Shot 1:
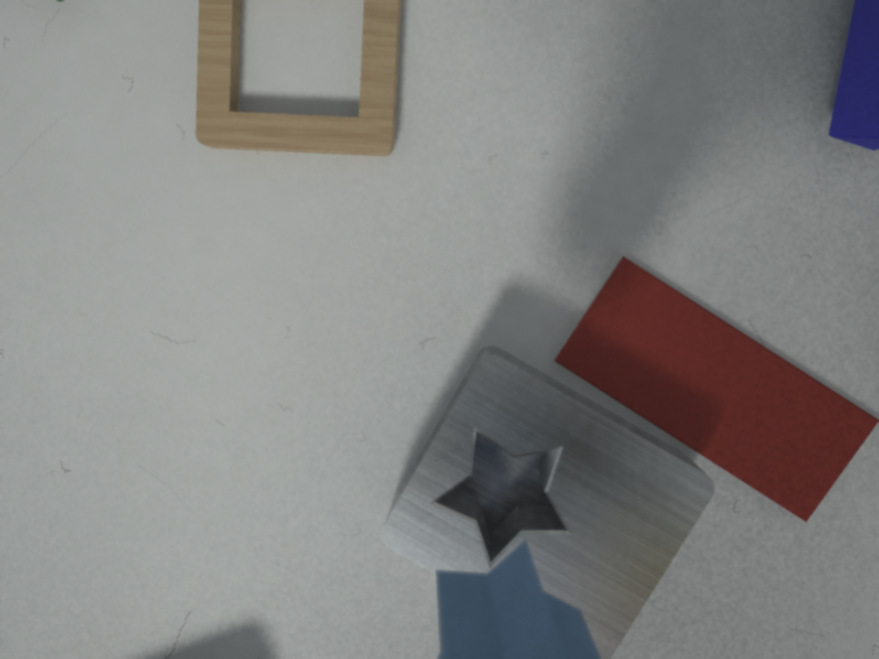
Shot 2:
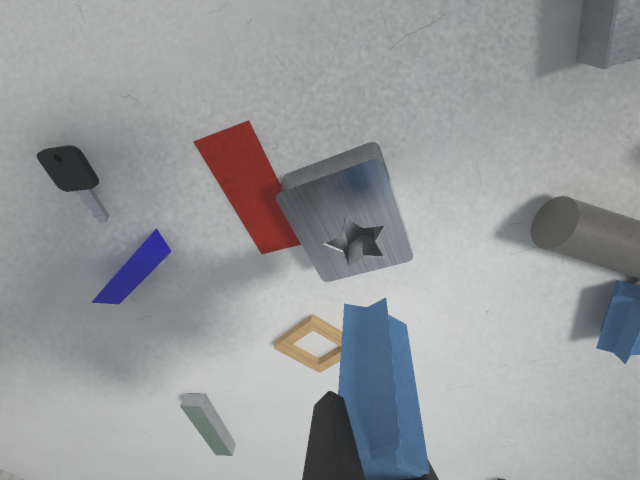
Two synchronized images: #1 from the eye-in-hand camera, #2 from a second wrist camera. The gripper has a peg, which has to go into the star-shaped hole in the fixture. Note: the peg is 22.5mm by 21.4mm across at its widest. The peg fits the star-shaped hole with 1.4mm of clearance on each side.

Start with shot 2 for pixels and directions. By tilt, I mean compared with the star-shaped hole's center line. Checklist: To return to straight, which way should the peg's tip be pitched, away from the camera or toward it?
The tip should be pitched 5° toward the camera.
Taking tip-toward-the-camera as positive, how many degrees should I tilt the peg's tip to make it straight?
5 degrees
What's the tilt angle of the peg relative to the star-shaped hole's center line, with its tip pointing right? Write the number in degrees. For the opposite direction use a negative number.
+1
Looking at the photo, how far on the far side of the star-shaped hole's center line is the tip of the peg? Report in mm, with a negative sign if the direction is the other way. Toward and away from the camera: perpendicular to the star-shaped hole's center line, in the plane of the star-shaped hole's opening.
-1.2
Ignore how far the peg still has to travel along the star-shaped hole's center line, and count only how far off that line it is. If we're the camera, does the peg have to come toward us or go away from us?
away from us
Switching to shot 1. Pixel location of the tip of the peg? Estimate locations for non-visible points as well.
(500, 608)
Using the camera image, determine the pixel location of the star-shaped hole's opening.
(505, 496)
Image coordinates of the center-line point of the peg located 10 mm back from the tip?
(508, 644)
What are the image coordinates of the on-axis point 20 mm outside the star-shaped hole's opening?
(509, 529)
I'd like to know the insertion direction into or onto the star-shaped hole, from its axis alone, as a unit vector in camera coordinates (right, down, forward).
[0.05, -0.09, 0.99]
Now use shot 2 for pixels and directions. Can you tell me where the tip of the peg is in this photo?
(371, 318)
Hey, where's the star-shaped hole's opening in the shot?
(357, 243)
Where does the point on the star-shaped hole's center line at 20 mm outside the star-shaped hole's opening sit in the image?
(357, 273)
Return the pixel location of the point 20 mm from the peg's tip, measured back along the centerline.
(372, 369)
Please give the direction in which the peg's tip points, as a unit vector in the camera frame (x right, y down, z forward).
[0.11, -0.53, 0.84]
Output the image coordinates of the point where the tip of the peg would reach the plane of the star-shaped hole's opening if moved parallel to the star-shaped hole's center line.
(366, 240)
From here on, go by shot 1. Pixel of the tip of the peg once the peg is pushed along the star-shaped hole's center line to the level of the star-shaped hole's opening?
(494, 513)
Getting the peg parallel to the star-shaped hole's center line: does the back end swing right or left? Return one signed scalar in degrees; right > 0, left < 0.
-4
